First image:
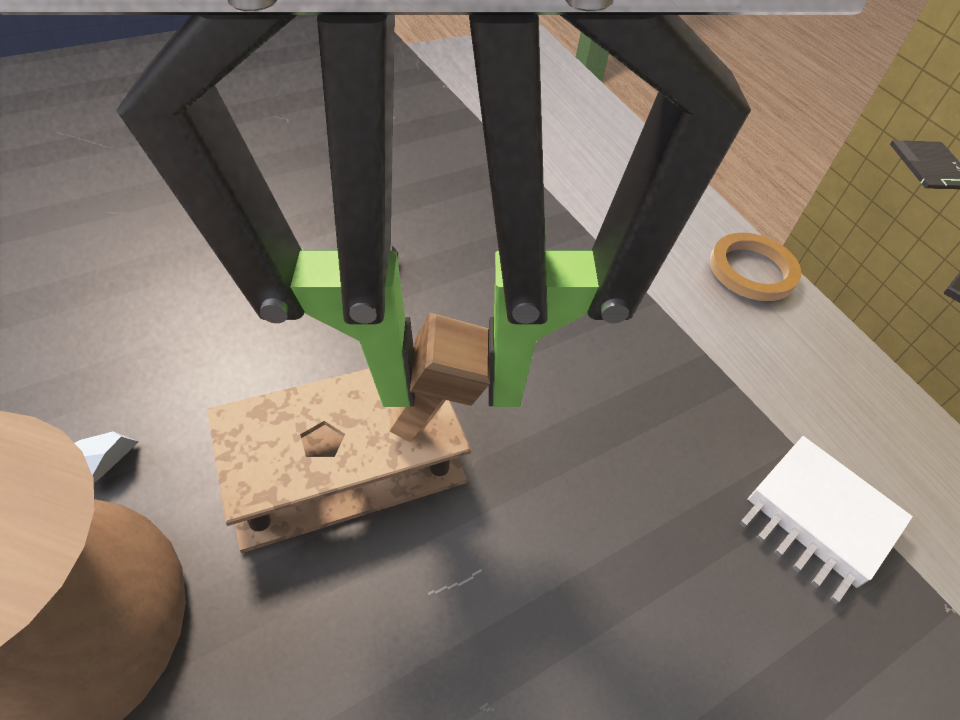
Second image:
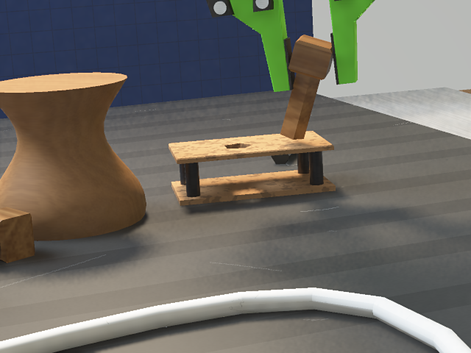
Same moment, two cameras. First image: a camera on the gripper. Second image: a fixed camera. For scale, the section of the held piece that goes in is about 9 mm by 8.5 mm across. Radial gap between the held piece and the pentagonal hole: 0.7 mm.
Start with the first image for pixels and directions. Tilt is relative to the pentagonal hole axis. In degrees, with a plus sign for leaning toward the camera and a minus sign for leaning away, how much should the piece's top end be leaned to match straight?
-8°
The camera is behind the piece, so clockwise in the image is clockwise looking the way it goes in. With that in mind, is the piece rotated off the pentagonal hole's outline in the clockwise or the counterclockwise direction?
It's rotated off in the clockwise direction.
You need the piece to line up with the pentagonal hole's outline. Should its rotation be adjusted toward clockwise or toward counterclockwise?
It should be adjusted toward counterclockwise.
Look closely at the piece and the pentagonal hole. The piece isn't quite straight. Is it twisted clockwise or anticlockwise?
clockwise
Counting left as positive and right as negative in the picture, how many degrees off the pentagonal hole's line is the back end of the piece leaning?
-17°
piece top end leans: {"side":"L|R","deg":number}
{"side":"R","deg":17}
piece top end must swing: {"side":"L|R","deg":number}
{"side":"L","deg":17}
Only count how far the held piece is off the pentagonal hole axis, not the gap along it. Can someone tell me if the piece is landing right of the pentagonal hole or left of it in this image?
It's landing right of it.
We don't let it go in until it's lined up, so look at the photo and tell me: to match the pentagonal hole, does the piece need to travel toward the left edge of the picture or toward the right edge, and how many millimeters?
Toward the left edge, 19.6 mm
